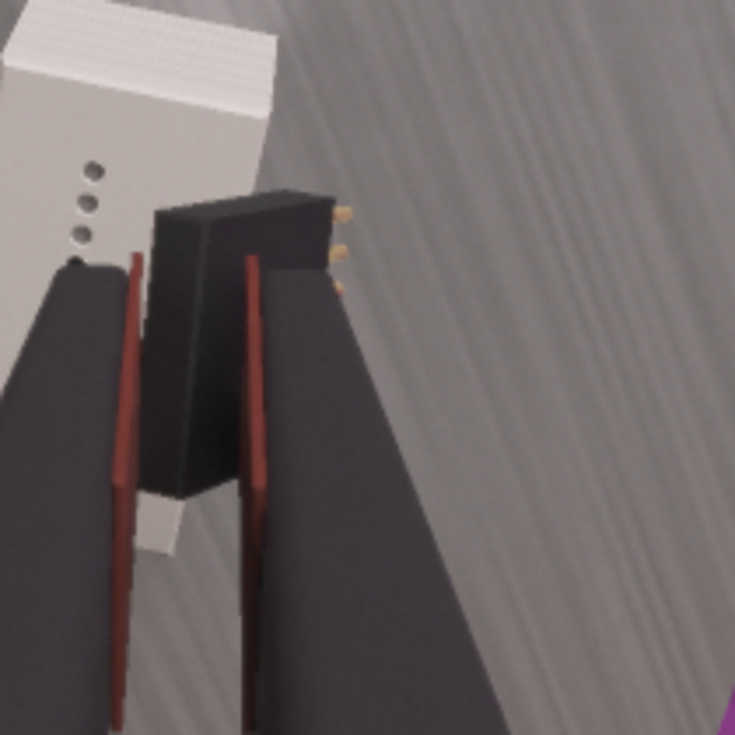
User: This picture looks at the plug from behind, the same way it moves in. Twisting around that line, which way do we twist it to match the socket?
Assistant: Clockwise.
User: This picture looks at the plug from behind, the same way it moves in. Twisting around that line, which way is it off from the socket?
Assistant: Counterclockwise.
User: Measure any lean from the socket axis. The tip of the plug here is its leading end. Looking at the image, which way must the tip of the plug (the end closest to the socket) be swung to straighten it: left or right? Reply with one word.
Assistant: left
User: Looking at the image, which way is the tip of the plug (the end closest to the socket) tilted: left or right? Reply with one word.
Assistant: right
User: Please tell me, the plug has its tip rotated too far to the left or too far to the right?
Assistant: Too far to the right.
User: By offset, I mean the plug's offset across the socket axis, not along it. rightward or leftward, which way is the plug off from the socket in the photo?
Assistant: rightward
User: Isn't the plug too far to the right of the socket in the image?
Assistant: Yes
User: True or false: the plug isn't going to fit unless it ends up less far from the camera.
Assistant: False
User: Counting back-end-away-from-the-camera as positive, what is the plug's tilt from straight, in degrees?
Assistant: -12 degrees
